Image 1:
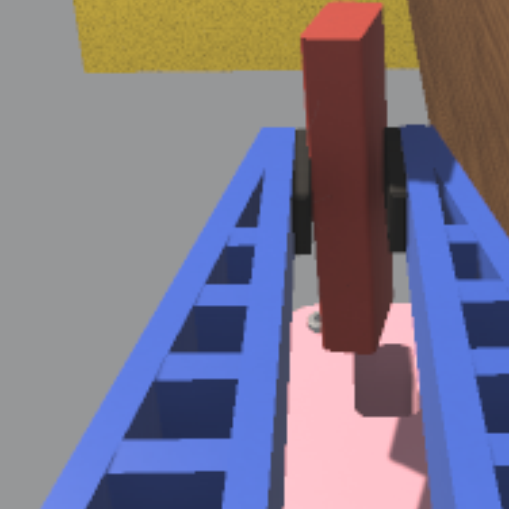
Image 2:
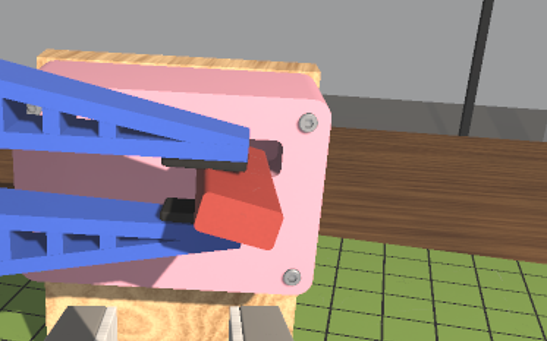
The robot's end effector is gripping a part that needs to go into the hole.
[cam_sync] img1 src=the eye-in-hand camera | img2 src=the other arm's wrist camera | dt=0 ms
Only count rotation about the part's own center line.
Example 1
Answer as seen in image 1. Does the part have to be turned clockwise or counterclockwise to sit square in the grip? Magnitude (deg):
Counterclockwise, 14°

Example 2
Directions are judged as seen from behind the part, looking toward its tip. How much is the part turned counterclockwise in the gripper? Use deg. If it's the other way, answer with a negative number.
-14

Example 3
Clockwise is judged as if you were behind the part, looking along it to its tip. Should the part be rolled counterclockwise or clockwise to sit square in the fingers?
Counterclockwise
